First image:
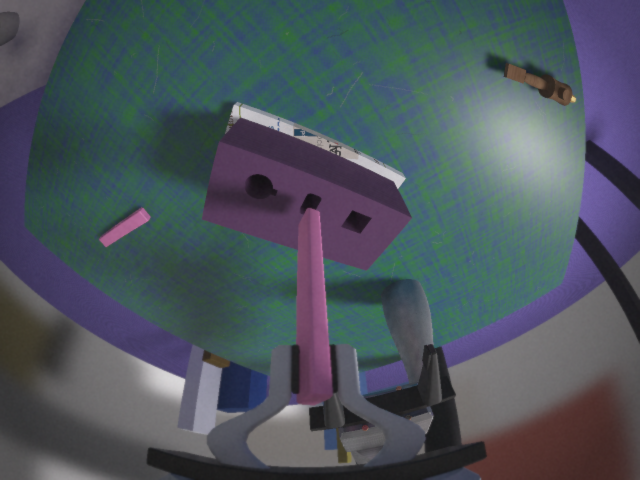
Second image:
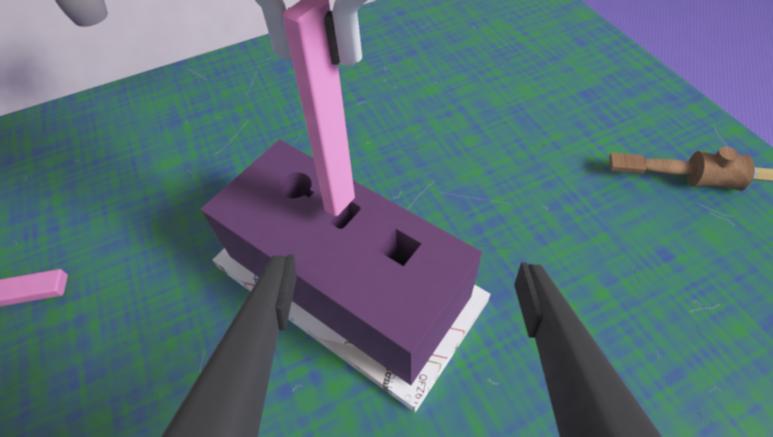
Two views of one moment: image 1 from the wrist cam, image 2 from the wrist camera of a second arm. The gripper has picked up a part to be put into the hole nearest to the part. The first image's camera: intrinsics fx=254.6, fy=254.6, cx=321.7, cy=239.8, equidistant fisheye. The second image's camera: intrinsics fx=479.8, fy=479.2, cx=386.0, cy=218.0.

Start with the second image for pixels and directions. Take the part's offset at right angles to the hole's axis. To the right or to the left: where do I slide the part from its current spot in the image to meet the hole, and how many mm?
To the right, 1.2 mm

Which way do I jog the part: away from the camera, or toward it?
away

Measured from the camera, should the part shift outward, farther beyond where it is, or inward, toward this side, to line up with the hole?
Outward

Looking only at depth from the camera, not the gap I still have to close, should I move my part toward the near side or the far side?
Toward the far side.

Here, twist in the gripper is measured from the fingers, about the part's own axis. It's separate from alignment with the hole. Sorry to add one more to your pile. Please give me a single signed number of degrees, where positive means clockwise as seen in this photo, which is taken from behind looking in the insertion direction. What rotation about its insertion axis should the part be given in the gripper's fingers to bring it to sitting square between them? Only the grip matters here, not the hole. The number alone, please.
-24

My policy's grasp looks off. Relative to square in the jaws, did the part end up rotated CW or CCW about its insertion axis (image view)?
CW
